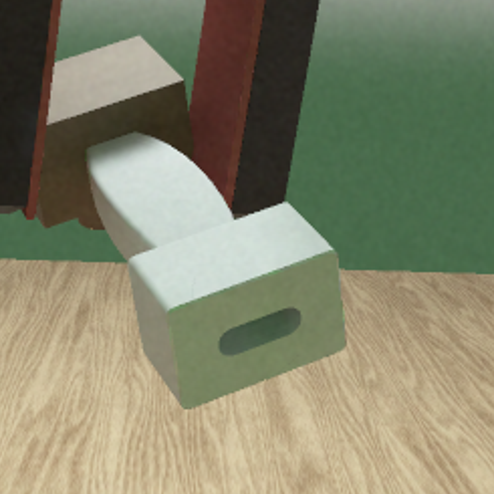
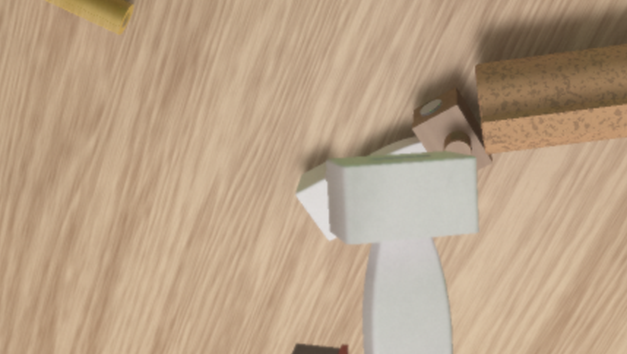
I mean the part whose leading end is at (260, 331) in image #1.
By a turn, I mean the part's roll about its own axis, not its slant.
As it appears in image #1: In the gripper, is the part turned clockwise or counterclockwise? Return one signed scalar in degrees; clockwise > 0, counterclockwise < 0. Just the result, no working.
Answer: -19
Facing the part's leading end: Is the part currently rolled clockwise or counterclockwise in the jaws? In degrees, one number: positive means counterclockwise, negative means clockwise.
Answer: 19
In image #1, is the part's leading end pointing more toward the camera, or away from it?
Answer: Toward
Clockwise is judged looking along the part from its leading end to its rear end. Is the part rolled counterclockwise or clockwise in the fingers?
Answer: Counterclockwise
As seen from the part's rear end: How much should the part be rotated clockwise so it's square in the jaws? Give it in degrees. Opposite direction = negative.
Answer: -19
